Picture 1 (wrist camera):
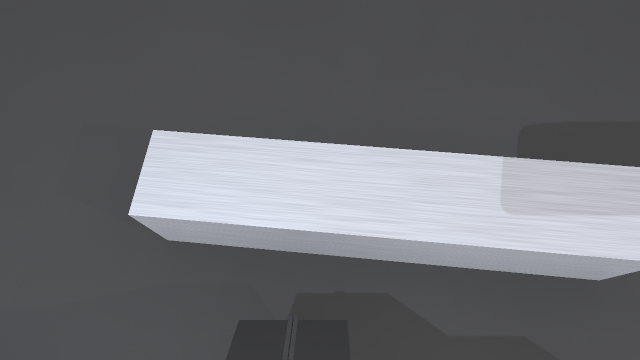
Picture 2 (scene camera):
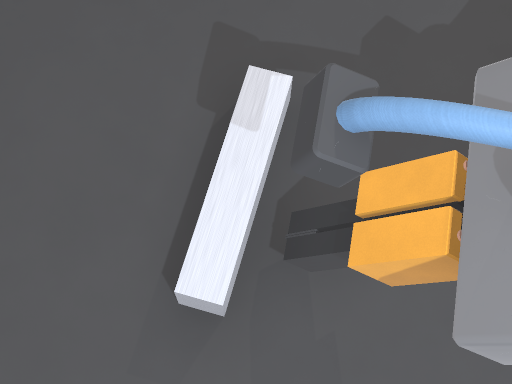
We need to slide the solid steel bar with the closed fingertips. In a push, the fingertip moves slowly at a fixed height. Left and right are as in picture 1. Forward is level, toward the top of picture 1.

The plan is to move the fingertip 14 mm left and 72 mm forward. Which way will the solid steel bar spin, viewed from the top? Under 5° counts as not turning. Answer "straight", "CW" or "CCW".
CW

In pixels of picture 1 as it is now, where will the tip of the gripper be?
(259, 126)

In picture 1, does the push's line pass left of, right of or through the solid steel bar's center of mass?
Left of it
